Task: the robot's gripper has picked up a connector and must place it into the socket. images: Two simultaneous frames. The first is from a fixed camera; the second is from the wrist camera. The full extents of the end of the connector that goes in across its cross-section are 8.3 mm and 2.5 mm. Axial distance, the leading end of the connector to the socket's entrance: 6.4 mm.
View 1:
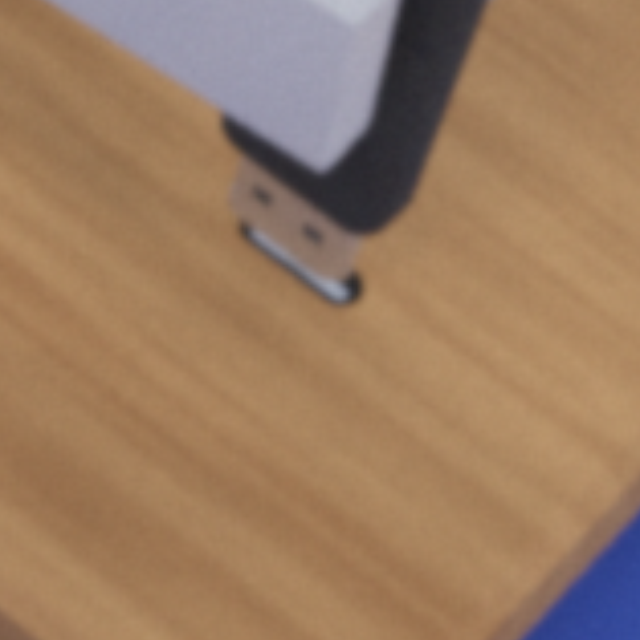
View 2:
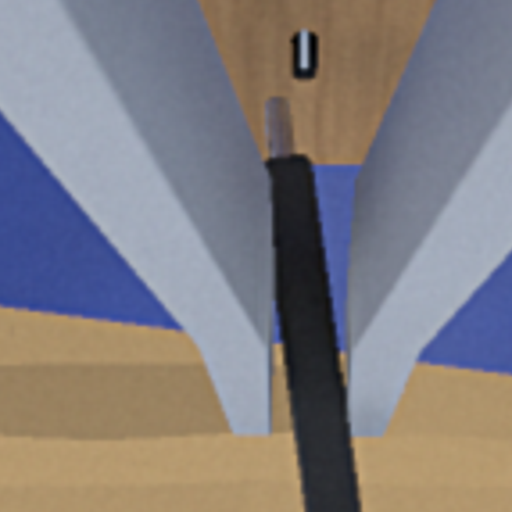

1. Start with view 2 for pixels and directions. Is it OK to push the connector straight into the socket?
No. Tilt the connector's rear end 7° to the left, pivoting on its tip. Move the connector 0.003 m to the right. Then push it straight in.
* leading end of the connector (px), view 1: [288, 236]
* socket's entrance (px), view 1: [301, 255]
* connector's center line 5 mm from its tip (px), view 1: [307, 185]
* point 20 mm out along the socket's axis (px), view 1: [348, 75]
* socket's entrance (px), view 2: [304, 56]
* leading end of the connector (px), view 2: [277, 117]
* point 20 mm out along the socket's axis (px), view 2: [307, 244]
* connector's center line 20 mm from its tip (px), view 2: [303, 304]
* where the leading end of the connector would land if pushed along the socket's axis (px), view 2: [276, 58]
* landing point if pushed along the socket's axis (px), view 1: [274, 291]
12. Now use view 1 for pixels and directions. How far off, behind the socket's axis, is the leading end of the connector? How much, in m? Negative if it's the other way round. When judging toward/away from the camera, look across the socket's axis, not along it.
-0.003
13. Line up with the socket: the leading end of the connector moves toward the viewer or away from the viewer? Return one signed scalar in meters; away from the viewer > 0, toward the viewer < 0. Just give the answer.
0.003
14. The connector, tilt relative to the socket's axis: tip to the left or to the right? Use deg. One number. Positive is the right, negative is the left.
-3
